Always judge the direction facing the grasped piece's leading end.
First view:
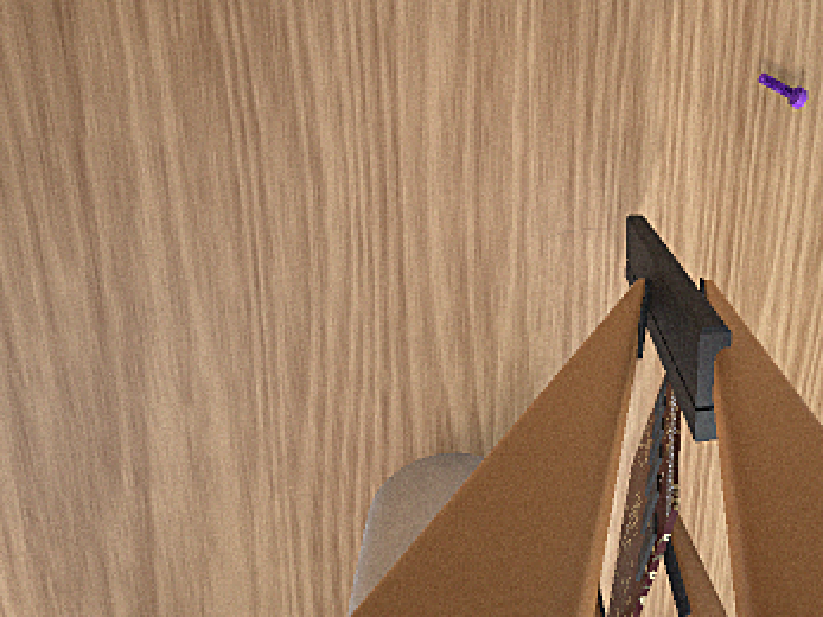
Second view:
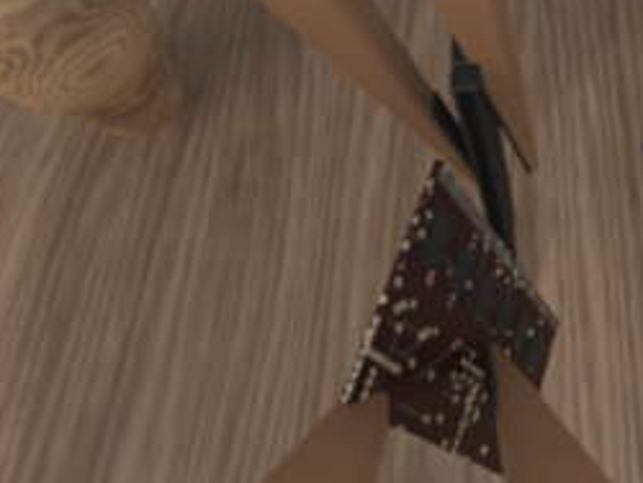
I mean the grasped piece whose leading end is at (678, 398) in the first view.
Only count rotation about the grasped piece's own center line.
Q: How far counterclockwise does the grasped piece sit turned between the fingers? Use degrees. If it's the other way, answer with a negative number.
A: -27
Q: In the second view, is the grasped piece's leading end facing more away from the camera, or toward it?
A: away
